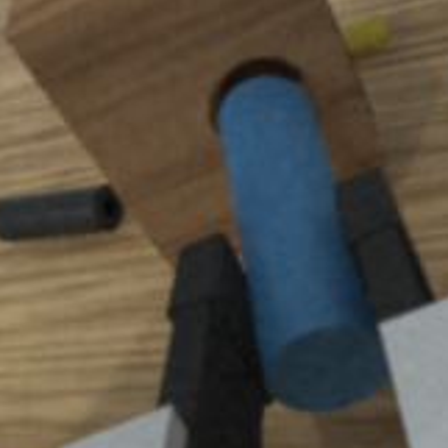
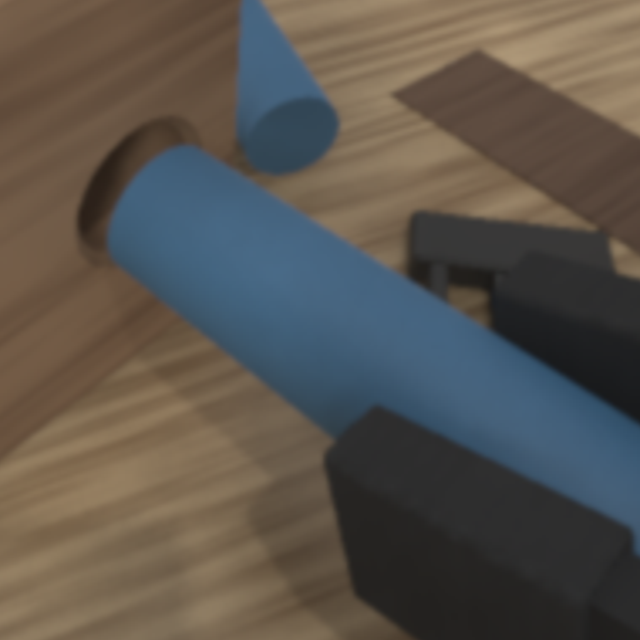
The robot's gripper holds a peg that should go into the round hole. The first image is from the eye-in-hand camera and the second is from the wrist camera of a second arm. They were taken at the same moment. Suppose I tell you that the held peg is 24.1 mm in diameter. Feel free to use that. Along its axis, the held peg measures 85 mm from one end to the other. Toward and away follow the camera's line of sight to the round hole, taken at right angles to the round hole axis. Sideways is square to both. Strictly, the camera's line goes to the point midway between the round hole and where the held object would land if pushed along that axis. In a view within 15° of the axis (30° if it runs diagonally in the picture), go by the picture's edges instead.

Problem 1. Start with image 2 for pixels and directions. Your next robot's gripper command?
Move the peg 0.7 mm away from the camera. Then guide it straight in.
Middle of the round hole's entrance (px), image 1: (264, 106)
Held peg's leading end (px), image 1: (265, 117)
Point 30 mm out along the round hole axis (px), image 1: (282, 174)
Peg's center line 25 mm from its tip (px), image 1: (279, 175)
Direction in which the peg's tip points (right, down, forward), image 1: [-0.14, -0.65, 0.75]
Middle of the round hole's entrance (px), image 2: (141, 194)
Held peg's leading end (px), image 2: (161, 209)
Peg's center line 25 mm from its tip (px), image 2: (275, 291)
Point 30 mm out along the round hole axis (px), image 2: (275, 290)
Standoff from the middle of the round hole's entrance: 5.4 mm
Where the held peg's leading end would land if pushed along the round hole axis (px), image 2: (139, 193)
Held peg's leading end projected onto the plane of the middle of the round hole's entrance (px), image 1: (262, 105)
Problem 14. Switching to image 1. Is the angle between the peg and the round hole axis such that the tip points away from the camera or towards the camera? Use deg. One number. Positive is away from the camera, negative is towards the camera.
0
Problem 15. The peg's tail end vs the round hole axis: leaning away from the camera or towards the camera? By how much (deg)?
0°
